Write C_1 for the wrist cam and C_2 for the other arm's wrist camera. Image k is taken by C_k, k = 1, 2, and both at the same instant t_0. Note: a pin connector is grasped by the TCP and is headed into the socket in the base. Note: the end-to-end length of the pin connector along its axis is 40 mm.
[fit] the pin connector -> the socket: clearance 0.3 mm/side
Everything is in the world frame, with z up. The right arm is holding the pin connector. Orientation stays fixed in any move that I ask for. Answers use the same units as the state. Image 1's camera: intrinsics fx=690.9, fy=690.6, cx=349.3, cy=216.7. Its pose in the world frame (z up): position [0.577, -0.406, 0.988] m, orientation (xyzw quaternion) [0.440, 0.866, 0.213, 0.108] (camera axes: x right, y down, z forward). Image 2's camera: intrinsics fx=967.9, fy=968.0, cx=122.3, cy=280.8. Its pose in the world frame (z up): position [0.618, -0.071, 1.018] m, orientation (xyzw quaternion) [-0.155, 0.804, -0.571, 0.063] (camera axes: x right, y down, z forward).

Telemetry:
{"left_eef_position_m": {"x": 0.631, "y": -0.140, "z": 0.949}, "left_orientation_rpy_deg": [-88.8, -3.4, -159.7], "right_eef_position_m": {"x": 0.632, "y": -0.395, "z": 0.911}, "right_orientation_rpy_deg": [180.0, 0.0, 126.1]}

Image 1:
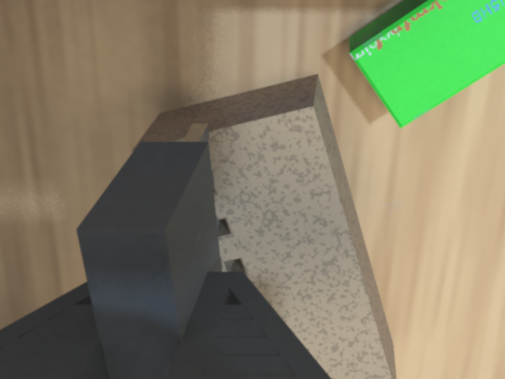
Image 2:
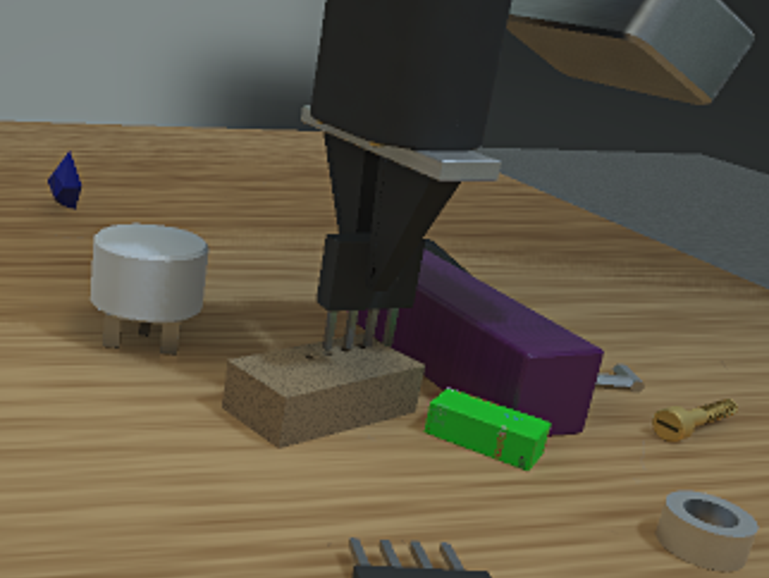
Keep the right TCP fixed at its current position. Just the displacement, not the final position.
{"x": 0.000, "y": 0.000, "z": 0.000}
